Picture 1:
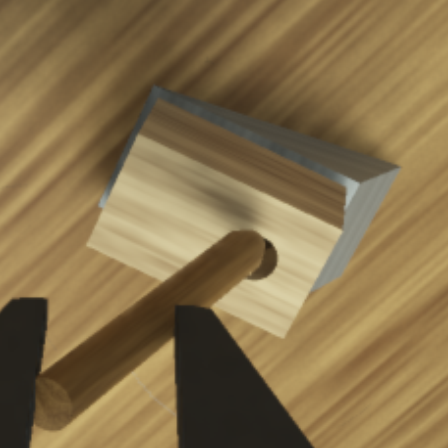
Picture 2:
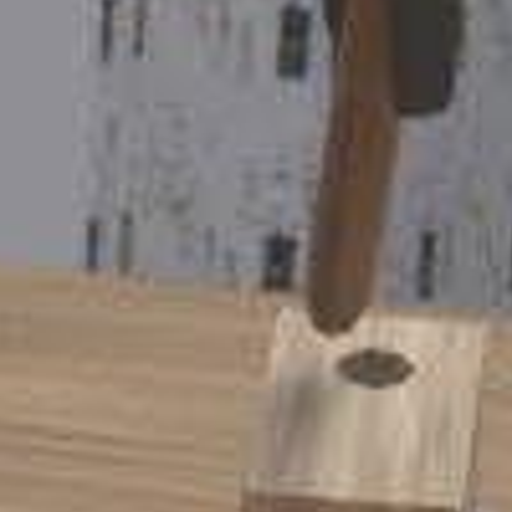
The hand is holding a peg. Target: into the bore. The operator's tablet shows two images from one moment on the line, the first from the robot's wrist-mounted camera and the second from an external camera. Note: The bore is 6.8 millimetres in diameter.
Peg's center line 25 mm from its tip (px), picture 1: [173, 305]
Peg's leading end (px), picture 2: [333, 319]
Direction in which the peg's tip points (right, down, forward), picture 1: [0.45, -0.35, 0.82]
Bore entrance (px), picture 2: [374, 368]
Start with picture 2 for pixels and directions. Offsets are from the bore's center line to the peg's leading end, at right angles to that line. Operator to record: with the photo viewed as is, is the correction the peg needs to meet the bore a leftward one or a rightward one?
Rightward
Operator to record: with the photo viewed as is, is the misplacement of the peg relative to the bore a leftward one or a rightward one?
Leftward
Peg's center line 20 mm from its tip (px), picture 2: [360, 153]
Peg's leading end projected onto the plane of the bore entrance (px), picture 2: [331, 374]
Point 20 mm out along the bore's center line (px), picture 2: [383, 164]
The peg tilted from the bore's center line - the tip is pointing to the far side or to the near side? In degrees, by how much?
16° to the far side
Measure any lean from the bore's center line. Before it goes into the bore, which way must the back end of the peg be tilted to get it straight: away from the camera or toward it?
The back end must be tilted 16° away from the camera.
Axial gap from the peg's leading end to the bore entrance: 5.4 mm
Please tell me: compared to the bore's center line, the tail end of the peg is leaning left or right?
Right
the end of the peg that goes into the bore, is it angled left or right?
left
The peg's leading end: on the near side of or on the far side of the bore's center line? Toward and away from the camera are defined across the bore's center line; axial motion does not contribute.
Near side
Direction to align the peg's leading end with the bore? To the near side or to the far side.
Far side
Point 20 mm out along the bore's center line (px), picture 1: [240, 312]
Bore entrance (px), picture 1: [253, 257]
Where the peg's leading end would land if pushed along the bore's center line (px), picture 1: [254, 230]
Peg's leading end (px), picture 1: [251, 244]
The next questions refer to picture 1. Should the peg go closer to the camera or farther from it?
Farther
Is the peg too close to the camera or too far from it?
Too close
